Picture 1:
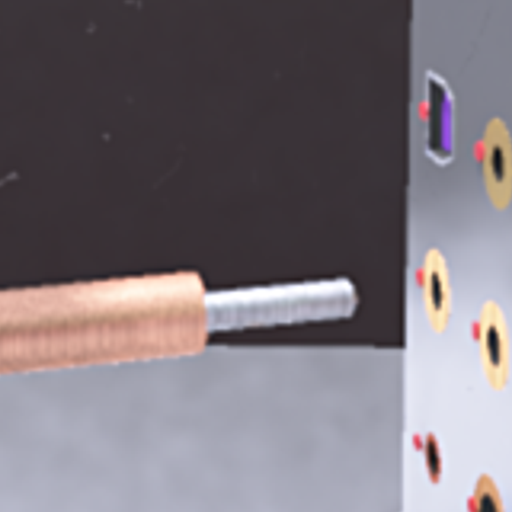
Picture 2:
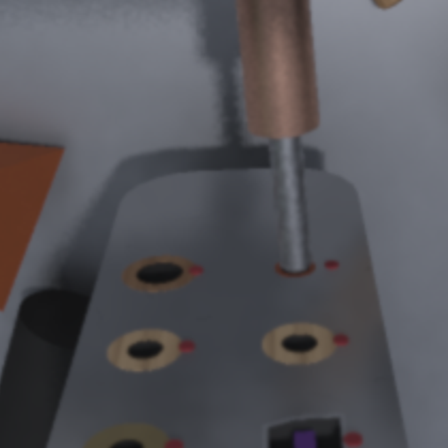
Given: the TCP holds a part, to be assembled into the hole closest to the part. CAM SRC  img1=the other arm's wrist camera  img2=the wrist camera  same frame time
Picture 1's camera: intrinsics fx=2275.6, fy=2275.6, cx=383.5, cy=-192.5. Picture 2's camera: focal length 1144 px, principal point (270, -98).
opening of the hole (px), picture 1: (436, 291)
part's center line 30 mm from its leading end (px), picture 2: (275, 26)
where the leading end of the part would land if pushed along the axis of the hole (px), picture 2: (299, 343)
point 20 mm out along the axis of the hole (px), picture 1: (264, 305)
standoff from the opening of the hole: 10 mm
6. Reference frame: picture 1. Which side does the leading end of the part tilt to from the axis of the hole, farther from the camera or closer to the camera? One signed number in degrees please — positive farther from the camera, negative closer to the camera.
+2
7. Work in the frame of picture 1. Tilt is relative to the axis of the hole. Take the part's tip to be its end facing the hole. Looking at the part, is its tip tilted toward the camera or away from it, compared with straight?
away
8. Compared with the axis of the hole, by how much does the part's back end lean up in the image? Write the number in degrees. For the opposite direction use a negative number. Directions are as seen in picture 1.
-1
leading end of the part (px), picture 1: (352, 297)
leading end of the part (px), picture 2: (296, 267)
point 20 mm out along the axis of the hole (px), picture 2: (293, 188)
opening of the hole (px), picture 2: (299, 343)
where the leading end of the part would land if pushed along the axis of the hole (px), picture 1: (436, 290)
